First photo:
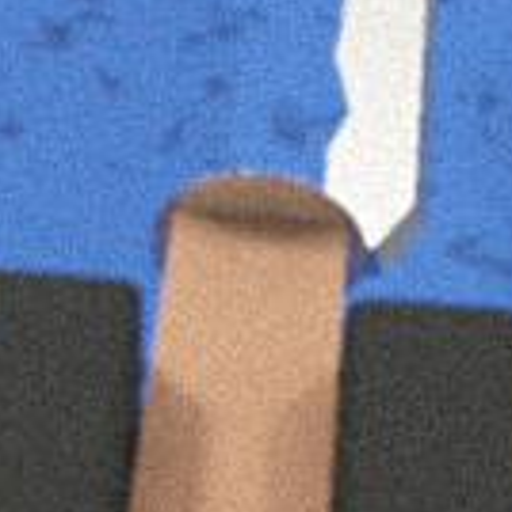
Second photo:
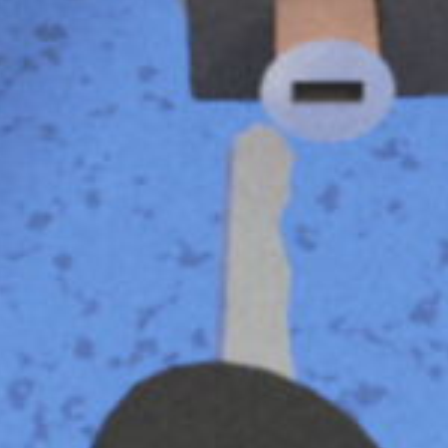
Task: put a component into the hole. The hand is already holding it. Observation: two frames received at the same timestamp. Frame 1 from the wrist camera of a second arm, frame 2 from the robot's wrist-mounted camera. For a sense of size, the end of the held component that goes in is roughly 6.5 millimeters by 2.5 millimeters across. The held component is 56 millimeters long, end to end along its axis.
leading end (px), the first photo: [362, 262]
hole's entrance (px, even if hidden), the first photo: [258, 249]
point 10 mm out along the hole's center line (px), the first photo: [271, 130]
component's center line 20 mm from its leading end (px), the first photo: [380, 41]
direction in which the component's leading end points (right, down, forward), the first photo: [-0.16, 0.70, -0.70]
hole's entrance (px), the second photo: [327, 92]
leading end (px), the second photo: [262, 135]
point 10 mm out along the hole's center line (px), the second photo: [331, 163]
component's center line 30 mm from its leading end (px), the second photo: [255, 382]
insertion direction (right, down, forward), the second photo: [0.00, -0.65, 0.76]
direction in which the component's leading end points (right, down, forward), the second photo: [0.02, -0.65, 0.76]
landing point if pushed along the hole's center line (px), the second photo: [262, 117]
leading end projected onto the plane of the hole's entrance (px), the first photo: [361, 296]
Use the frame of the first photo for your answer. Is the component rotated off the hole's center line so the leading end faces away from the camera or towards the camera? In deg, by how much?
0 degrees
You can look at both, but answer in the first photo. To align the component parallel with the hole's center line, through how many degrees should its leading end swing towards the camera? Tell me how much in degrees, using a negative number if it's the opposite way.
0
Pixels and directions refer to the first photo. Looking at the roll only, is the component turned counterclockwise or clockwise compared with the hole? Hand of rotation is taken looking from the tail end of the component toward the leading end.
clockwise
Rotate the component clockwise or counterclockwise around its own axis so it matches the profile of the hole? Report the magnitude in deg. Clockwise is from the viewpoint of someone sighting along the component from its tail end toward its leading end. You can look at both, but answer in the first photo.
counterclockwise, 23 degrees
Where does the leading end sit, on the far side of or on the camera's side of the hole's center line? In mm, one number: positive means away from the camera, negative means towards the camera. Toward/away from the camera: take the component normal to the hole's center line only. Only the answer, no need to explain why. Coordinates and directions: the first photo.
3
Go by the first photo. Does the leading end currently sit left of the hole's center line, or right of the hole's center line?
right
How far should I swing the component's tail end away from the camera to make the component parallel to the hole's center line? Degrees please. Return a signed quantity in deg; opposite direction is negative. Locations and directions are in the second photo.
0
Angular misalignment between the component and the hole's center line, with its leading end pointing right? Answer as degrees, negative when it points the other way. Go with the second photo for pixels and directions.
1
